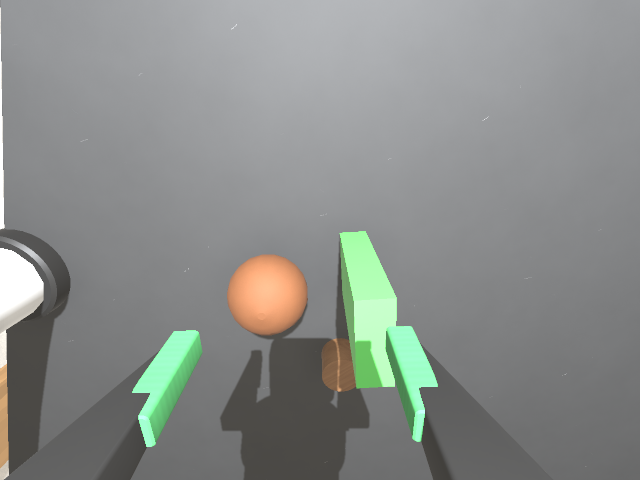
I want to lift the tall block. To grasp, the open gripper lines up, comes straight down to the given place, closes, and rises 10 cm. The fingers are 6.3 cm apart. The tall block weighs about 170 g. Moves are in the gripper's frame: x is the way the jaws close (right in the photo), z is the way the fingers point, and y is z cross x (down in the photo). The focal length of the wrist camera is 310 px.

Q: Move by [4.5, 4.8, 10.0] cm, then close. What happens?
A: It's held firmly, and lifts cleanly.
